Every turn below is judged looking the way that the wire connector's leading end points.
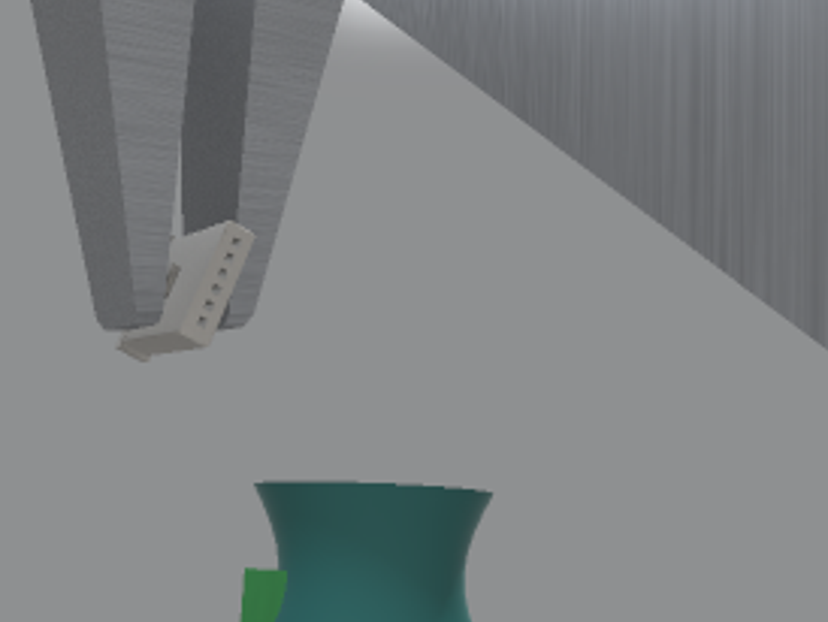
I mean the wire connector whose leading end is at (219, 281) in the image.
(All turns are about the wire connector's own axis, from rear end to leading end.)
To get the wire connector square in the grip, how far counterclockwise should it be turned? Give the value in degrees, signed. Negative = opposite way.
-24
